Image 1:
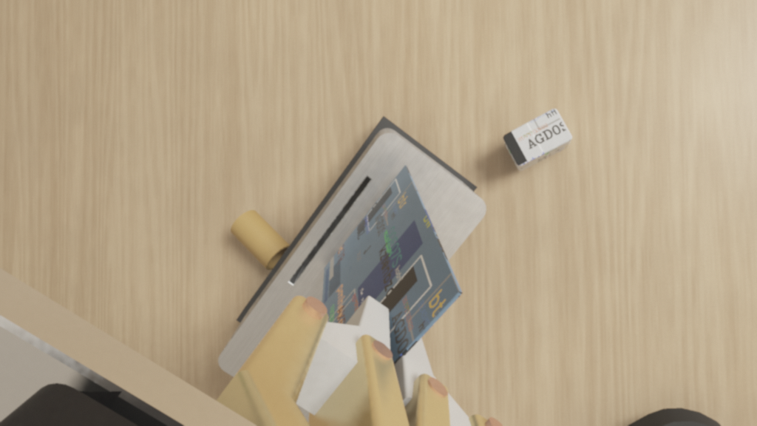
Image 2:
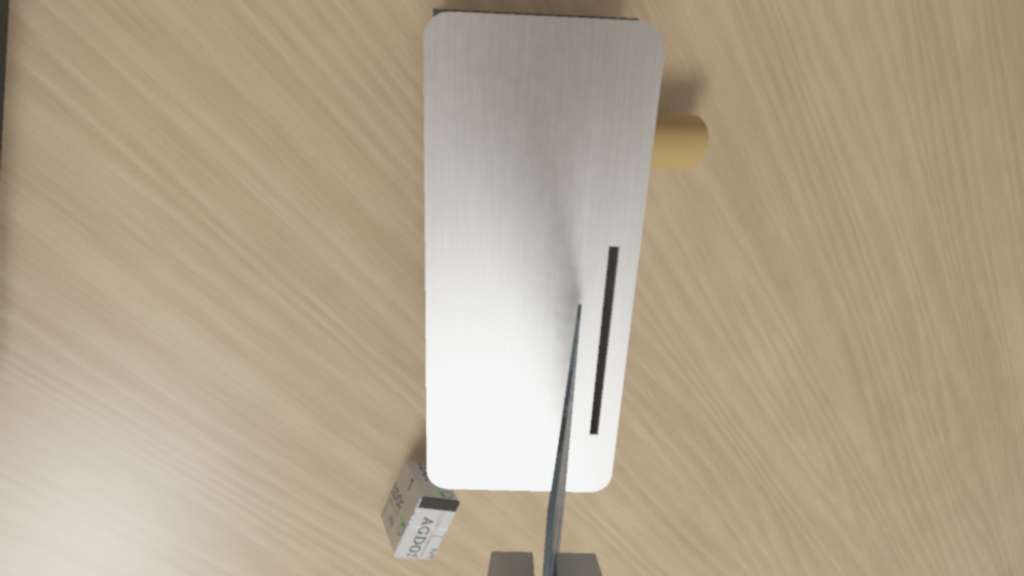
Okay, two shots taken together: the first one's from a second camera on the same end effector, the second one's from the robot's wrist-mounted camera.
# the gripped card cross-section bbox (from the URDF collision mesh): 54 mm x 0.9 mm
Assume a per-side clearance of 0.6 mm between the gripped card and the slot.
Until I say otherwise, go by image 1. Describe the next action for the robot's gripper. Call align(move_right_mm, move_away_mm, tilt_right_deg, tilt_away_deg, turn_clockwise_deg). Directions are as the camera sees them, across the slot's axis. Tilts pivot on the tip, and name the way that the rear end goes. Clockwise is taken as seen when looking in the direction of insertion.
align(-12.1, 10.3, -7, -9, 0)
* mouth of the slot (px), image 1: (329, 232)
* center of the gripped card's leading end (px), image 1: (363, 218)
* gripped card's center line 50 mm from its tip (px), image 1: (371, 288)
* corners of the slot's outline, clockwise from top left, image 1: (366, 176), (371, 179), (293, 284), (289, 281)
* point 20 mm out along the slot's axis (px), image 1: (323, 246)
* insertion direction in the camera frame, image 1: [0.00, -0.23, 0.97]
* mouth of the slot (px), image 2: (603, 346)
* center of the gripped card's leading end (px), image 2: (572, 400)
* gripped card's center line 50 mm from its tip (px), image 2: (557, 517)
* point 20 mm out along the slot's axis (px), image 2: (616, 386)
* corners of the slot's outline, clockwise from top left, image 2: (609, 248), (618, 248), (597, 433), (589, 433)
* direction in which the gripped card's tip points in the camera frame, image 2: [0.15, -0.27, 0.95]
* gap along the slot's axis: 4.6 mm
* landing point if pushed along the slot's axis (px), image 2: (570, 391)
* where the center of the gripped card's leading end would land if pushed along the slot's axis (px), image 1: (364, 216)
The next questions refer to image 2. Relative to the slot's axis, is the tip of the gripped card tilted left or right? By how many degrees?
right, 7°
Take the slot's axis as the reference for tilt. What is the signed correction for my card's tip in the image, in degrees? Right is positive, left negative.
-7°
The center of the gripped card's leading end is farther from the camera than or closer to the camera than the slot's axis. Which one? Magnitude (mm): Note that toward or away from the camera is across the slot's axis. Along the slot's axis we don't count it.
farther, 10.9 mm
